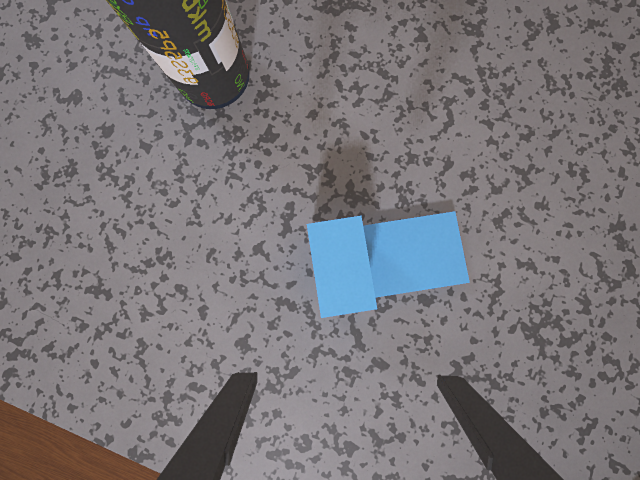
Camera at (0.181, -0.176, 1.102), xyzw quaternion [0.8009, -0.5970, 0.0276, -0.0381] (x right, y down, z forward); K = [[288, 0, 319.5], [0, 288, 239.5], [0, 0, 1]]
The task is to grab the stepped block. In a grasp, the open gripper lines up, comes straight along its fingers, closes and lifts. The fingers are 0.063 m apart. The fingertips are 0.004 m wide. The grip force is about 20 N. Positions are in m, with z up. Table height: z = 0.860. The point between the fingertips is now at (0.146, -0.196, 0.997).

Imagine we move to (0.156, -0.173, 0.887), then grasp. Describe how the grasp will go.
A finger hits the stepped block on the way in.

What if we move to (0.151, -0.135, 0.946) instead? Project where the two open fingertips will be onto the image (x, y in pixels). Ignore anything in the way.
(171, 297) and (289, 298)

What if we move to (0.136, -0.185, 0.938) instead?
(256, 348) and (370, 350)

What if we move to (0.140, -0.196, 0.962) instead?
(269, 362) and (403, 364)

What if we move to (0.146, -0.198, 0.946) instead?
(282, 341) and (401, 343)

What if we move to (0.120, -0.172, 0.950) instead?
(217, 378) and (341, 380)

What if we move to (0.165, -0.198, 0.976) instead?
(285, 316) and (432, 318)

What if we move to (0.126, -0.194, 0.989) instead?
(239, 421) and (409, 424)
